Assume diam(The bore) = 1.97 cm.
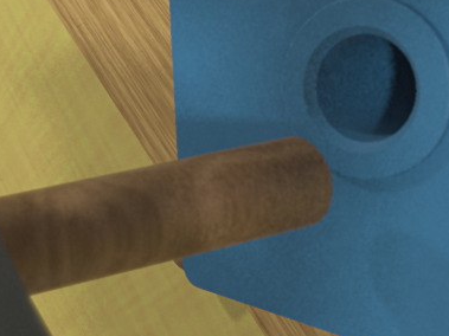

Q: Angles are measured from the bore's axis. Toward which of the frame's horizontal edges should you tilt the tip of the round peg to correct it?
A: Toward the top edge
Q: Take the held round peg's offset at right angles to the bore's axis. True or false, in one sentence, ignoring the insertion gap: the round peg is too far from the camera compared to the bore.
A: True, it is too far from the camera.
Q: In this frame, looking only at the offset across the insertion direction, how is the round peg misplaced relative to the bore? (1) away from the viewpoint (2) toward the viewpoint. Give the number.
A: 1
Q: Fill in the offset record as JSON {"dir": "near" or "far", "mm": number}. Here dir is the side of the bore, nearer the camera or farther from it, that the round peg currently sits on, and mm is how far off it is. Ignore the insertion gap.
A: {"dir": "far", "mm": 9.4}
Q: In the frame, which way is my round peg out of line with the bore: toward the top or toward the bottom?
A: bottom
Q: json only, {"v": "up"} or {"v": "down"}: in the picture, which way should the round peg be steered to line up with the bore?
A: {"v": "up"}
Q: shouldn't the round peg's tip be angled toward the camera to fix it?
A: no
